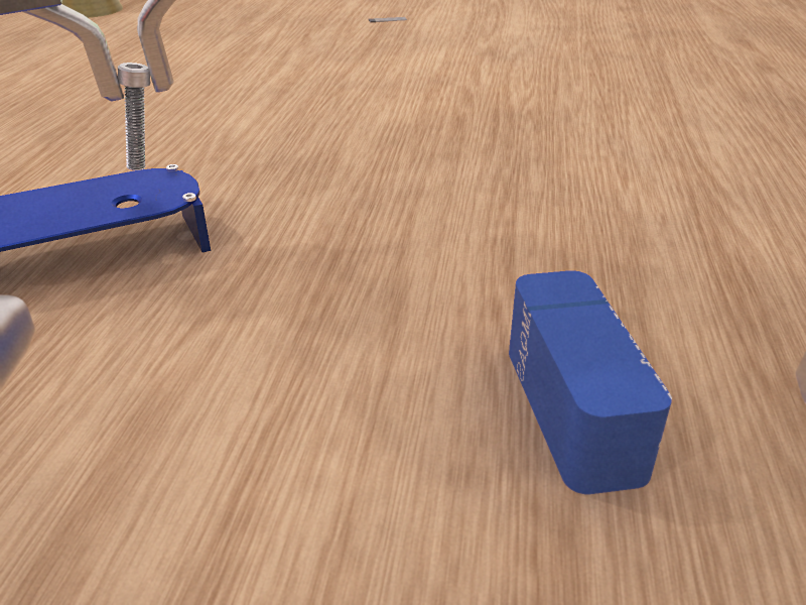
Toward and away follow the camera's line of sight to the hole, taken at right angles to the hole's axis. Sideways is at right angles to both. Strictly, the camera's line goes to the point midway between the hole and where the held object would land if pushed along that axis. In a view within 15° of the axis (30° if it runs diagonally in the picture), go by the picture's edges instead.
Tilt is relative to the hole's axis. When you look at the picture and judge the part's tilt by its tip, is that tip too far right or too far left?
The tip is too far left.

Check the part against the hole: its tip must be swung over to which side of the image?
Right

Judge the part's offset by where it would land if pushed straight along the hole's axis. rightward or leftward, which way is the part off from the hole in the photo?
rightward

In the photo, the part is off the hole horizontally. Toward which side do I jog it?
The left side

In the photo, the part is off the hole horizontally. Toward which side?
The right side

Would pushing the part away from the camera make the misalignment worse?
Yes
